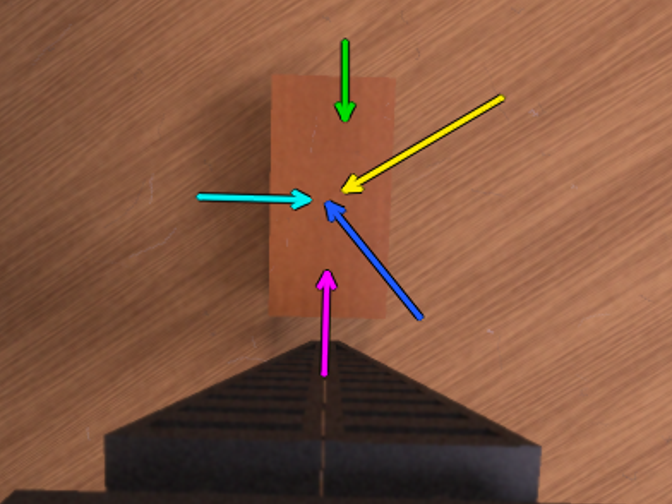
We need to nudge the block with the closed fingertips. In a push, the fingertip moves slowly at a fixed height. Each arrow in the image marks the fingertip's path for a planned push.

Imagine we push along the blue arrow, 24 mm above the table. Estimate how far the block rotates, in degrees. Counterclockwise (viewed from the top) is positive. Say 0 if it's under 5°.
-16
